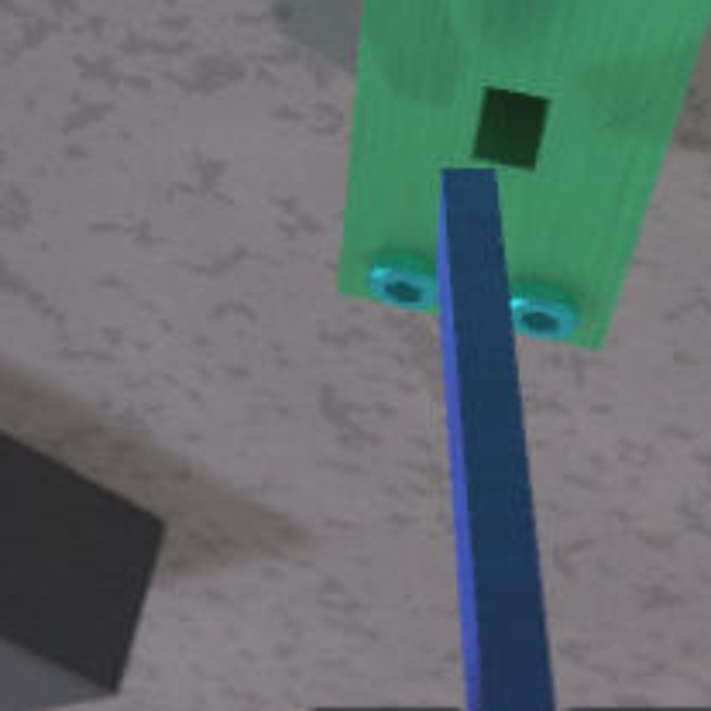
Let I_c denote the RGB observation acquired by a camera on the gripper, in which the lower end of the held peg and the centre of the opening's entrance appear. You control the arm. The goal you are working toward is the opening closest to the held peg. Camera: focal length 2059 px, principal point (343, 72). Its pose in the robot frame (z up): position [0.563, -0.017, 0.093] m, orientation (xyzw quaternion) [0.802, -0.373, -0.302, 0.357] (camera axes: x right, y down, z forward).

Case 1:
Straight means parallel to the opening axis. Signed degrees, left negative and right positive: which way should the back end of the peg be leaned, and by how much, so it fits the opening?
-11.0°
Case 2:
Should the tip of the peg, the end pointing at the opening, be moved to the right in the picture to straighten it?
Yes
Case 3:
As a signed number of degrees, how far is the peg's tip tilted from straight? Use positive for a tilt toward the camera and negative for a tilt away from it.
-21.3°
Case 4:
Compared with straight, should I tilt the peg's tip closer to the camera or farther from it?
Closer to the camera.
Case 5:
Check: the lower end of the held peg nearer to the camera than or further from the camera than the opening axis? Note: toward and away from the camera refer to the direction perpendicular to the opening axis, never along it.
Nearer
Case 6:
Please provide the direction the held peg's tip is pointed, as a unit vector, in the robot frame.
[-0.40, -0.01, -0.91]
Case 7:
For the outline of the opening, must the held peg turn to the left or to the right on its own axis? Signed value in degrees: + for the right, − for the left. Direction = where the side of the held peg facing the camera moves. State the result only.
3.6
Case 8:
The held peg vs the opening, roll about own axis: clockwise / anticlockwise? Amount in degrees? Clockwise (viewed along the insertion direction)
3.6 degrees anticlockwise
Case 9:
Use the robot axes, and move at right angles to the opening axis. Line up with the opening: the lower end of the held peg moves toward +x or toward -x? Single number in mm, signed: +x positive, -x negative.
0.2
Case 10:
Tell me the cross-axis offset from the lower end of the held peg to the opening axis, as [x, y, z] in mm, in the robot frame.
[0.2, -1.9, 0.0]
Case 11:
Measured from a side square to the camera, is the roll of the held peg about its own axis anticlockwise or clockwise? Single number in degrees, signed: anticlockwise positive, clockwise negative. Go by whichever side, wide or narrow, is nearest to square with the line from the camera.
-7.2
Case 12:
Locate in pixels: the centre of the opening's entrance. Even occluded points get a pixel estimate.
(510, 130)
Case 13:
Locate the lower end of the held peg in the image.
(464, 211)
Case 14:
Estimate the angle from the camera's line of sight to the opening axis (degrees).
56.2
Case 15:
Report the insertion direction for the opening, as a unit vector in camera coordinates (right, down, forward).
[0.22, -0.80, 0.56]
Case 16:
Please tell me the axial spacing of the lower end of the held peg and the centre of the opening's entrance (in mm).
7.3
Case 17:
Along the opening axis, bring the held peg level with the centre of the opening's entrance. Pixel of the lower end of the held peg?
(485, 117)
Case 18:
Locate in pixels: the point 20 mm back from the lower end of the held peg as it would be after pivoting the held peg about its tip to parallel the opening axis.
(400, 501)
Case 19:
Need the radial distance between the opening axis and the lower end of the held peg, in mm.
1.9
